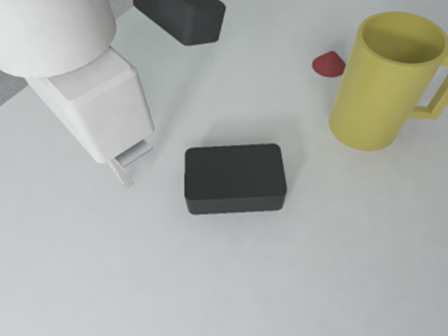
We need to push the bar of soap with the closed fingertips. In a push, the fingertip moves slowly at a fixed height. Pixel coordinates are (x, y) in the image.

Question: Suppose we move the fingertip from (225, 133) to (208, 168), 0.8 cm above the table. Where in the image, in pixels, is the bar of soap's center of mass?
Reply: (234, 178)

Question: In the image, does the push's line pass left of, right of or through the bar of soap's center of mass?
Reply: Left of it

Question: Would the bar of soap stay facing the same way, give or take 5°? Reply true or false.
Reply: false
